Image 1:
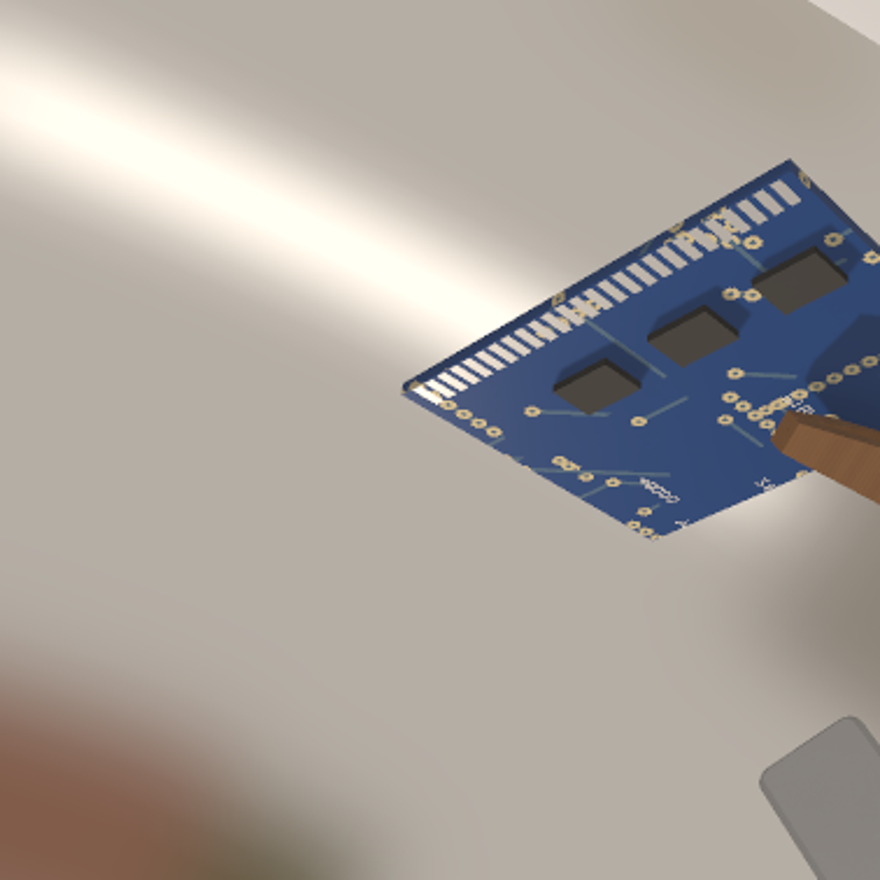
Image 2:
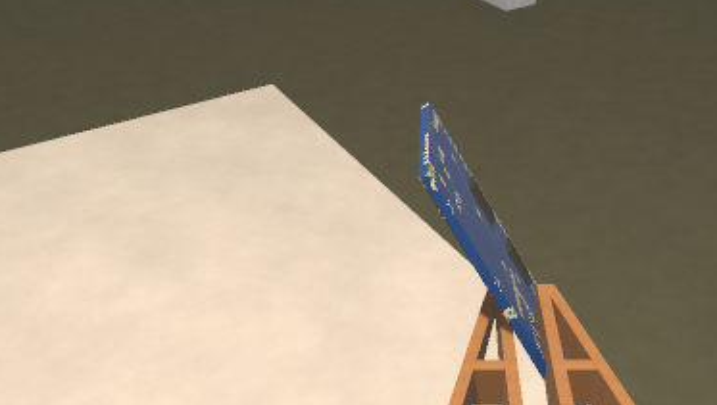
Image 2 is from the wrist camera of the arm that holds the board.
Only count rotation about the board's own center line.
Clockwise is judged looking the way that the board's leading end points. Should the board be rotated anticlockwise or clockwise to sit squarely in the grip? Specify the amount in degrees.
30 degrees clockwise
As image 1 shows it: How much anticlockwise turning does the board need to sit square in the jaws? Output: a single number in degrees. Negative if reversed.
30
